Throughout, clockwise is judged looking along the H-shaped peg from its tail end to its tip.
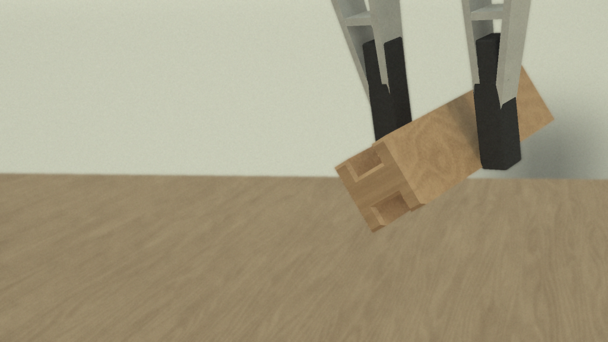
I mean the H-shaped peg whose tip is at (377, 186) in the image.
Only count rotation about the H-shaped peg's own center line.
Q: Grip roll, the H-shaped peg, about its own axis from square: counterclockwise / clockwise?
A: clockwise

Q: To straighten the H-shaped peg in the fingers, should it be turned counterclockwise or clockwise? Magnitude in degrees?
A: counterclockwise, 28.1 deg
